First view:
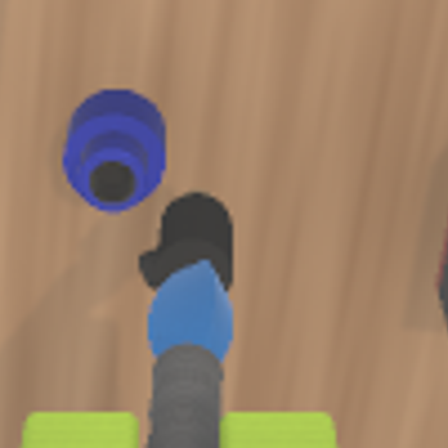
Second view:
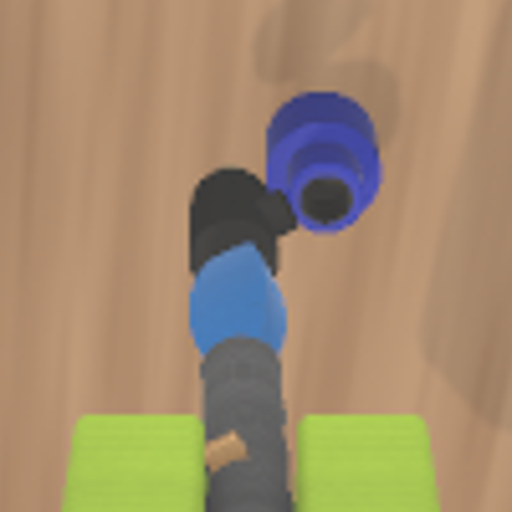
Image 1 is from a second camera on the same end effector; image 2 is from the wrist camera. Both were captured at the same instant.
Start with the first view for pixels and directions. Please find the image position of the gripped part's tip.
[197, 205]

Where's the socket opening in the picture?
[112, 182]

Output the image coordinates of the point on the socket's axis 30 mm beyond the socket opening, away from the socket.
[100, 311]

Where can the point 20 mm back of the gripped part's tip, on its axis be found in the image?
[192, 290]

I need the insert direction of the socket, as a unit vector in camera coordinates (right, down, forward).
[0.00, -0.58, 0.81]

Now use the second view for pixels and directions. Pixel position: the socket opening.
[326, 200]

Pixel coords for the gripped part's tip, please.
[229, 182]

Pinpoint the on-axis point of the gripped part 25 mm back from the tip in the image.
[236, 304]

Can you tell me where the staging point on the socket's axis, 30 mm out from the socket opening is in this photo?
[338, 353]

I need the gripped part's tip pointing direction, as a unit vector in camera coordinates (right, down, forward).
[-0.03, -0.58, 0.82]

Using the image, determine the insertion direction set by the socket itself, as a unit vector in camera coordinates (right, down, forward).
[0.00, -0.58, 0.81]

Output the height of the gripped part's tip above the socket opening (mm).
1 mm

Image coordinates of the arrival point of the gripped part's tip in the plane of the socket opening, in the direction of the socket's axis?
[229, 178]

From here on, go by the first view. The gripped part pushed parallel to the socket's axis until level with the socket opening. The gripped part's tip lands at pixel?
[197, 201]

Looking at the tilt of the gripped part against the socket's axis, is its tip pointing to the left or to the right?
Right

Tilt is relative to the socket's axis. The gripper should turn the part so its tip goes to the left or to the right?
So the tip goes to the left.

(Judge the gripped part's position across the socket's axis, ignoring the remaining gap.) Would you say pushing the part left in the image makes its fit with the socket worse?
No

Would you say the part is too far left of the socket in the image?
No

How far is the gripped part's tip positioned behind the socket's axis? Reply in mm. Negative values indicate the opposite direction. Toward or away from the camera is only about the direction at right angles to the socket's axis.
2

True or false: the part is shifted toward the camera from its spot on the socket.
False

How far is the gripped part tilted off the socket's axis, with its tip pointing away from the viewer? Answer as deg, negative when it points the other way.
0
